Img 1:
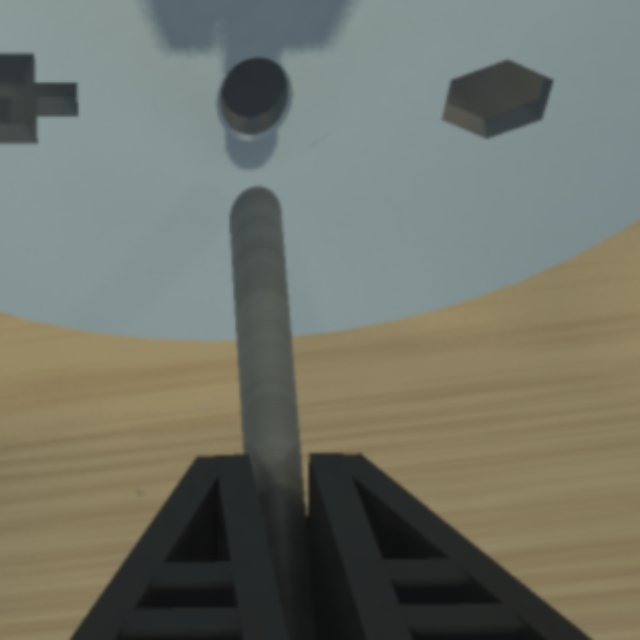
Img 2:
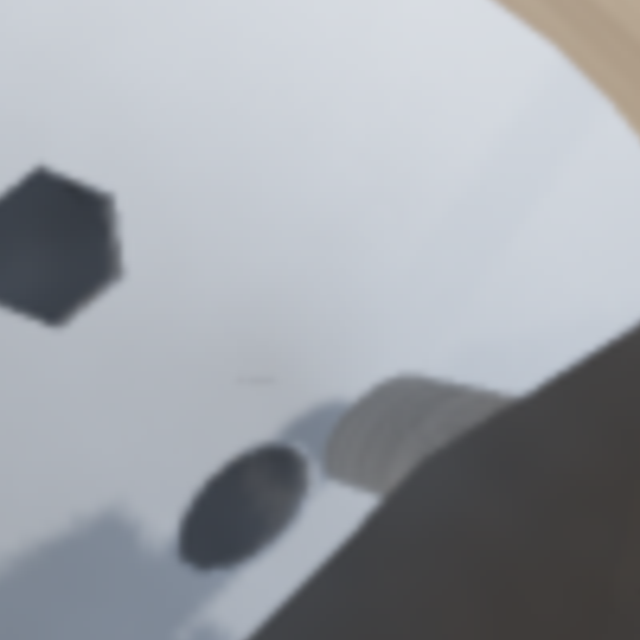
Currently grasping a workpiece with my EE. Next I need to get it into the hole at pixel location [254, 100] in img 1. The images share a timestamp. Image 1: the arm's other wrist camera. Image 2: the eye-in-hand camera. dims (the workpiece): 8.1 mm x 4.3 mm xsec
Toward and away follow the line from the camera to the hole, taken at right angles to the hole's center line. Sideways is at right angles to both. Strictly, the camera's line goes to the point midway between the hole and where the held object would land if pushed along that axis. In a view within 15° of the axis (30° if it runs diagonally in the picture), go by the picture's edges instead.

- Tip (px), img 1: (255,218)
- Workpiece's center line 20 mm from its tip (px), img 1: (269,422)
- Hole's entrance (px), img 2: (247,507)
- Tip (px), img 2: (378,428)
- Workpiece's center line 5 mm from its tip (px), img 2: (410,436)
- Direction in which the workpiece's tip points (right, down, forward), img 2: [-0.45, 0.07, 0.89]
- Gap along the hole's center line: 6.1 mm
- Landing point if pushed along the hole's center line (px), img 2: (340,418)
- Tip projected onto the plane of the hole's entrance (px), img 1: (251,161)

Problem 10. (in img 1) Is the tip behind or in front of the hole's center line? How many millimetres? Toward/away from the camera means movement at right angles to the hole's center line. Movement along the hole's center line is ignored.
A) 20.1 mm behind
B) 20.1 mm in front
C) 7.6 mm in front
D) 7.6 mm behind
D

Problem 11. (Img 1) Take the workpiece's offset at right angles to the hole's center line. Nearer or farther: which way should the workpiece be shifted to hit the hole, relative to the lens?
Nearer

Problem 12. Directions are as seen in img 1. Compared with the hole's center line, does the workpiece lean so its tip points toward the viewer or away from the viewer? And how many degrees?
1° away

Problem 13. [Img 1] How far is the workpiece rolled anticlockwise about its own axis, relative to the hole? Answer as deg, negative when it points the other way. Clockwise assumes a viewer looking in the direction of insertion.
1
